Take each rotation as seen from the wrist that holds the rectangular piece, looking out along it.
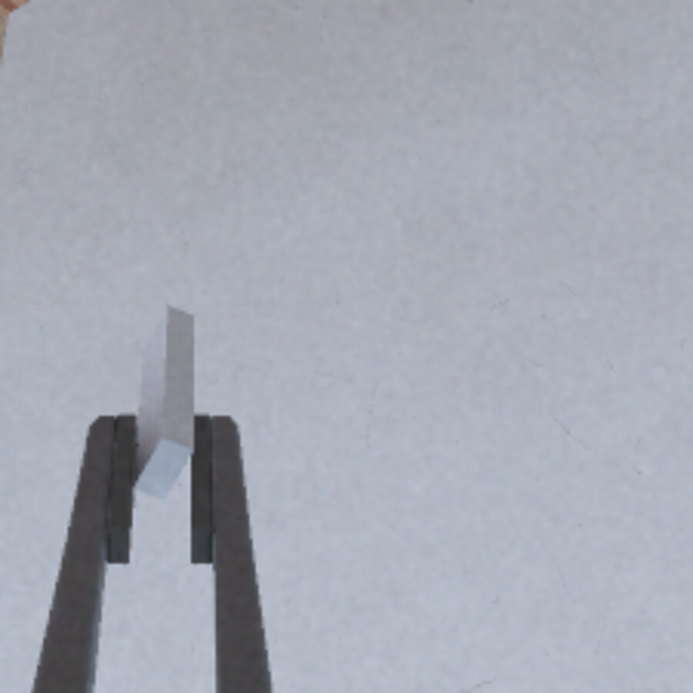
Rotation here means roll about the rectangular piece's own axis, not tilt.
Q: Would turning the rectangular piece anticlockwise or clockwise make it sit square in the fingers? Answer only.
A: Anticlockwise
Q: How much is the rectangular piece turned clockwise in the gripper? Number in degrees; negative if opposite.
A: +26
